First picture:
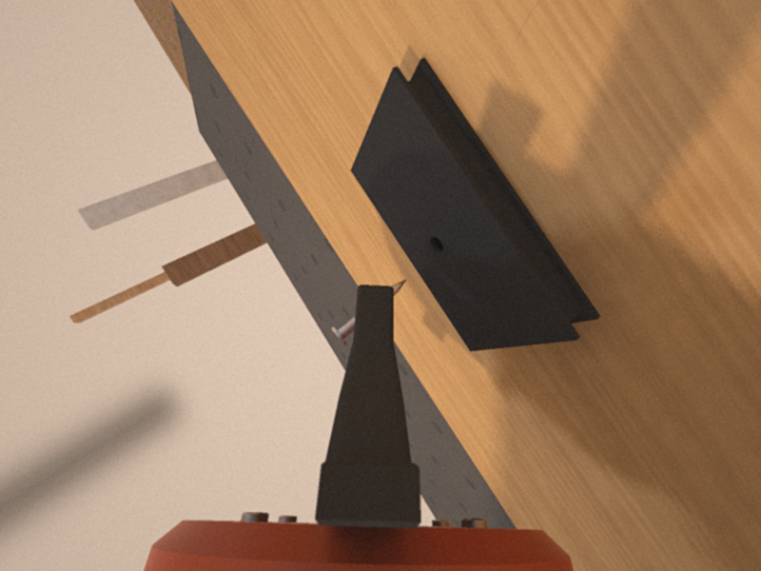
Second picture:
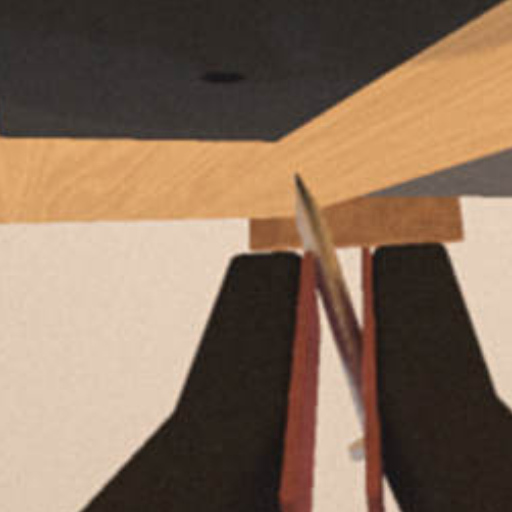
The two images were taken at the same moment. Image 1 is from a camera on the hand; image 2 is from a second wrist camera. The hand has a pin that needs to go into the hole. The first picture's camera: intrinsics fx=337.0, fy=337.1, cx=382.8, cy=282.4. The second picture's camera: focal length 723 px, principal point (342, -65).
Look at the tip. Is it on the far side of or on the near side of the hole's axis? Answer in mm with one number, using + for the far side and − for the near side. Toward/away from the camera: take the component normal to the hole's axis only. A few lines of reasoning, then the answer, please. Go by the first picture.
The first picture: tip at (405, 279), hole at (436, 244)
The second picture: tip at (295, 173), hole at (223, 78)
Let g be the gap along the axis, d the offset away from the first picture's camera, and s the offset downward in the first picture
s ≈ 4.2 mm
In the first picture it looks 14.7 mm out along the axis: 0.82 g + 0.57 d - 0.01 s = 14.7
In the second picture it looks 8.8 mm across the axis (right is positive): 0.97 d + 0.25 s = 8.8
Solving: g = 12.4 mm, d = 8.0 mm
=> 8.0
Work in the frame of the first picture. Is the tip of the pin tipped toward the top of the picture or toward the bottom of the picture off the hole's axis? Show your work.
Tip at (405, 279)
20 mm back along its center line: (359, 318)
If it were straight, that would be at (357, 311)
The difference has a component of 7.9 px toward the bottom of the picture
At about 3.15 px/mm, that's 7.9 / 3.15 = 2.5 mm
Its back end leans asin(2.5 / 20) = 7° that way, so its tip points toward the top of the picture
=> up
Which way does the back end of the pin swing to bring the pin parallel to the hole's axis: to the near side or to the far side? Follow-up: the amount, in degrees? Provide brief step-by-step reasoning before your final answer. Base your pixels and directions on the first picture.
If it were straight, the pin would be seen about 63° from end-on
It's seen about 79° from end-on
Its back end leans 79 - 63 = 16° to the far side, so its tip points to the near side
=> 16 degrees to the near side
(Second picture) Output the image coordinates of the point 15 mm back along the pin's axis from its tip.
(337, 304)
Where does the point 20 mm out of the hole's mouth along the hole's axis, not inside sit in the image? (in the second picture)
(220, 247)
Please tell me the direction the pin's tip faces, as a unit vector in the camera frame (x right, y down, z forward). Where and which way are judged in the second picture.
[-0.34, -0.84, 0.42]
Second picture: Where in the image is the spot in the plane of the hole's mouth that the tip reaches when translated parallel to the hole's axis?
(293, 73)
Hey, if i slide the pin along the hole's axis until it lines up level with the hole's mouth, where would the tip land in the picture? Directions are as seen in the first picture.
(432, 262)
